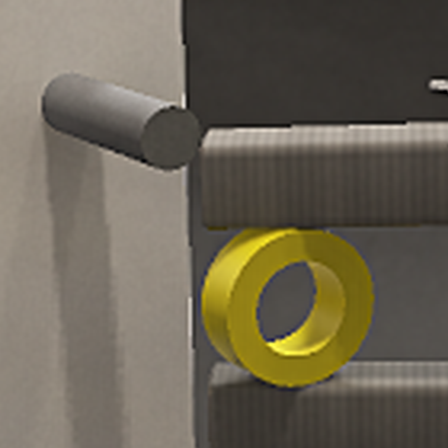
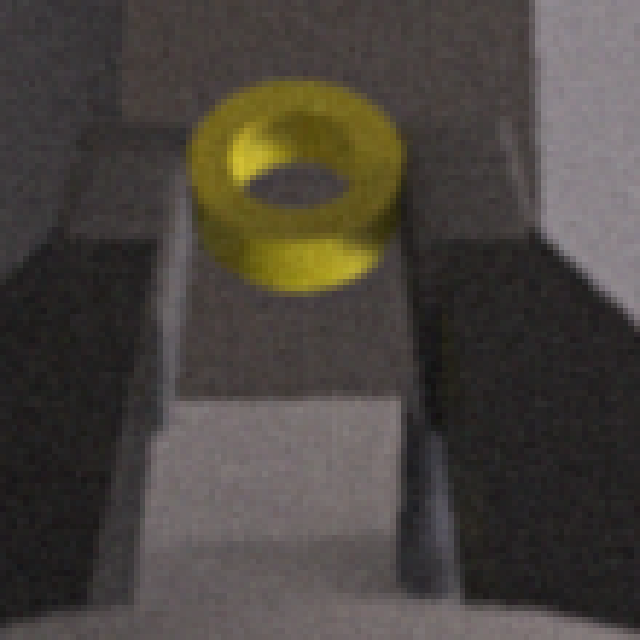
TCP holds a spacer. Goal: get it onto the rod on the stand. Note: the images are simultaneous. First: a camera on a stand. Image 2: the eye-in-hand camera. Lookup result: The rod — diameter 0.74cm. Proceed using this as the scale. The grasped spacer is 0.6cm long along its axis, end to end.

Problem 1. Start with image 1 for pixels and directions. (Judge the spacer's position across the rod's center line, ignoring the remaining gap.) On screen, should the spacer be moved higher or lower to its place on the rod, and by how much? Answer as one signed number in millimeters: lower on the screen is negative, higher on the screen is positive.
+11.8 mm
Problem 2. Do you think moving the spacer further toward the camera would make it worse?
No
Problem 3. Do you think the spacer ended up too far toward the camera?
No
